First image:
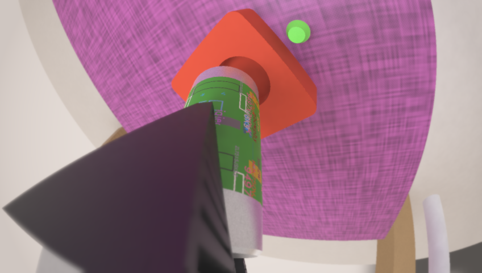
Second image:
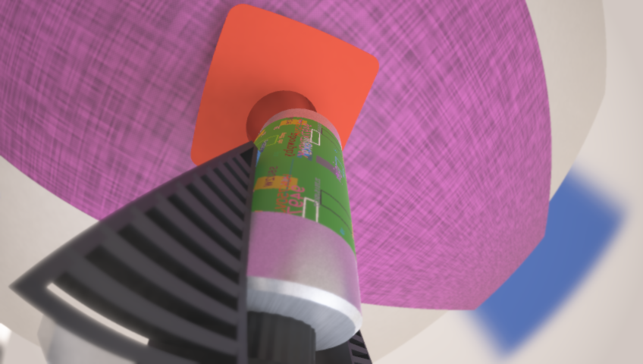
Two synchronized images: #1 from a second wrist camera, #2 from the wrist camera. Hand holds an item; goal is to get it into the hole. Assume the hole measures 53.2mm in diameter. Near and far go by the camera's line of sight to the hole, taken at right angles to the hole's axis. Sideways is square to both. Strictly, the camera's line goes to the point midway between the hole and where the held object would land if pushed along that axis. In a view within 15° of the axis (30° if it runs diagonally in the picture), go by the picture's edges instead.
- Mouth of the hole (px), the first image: (241, 83)
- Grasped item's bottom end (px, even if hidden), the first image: (225, 94)
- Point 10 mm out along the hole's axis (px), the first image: (237, 88)
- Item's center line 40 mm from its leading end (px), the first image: (218, 132)
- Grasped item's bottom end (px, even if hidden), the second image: (299, 147)
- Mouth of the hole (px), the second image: (283, 126)
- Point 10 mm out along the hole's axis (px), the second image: (285, 131)
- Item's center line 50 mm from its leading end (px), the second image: (290, 197)
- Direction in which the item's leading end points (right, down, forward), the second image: [0.01, -0.57, 0.82]
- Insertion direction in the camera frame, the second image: [-0.31, -0.52, 0.80]
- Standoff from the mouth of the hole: 30.0 mm
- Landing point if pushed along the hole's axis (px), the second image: (289, 130)
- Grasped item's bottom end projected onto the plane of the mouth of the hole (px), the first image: (238, 78)
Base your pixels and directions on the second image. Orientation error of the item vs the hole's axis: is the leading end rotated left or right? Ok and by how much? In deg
Right, 18 deg
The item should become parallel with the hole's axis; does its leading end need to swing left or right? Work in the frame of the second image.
Left
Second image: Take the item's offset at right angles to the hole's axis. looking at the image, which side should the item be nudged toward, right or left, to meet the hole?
left
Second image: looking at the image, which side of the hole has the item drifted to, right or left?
right
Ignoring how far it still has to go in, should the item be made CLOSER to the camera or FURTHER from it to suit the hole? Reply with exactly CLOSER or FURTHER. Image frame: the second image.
CLOSER
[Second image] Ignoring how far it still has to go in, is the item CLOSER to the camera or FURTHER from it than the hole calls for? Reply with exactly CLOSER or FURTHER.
FURTHER
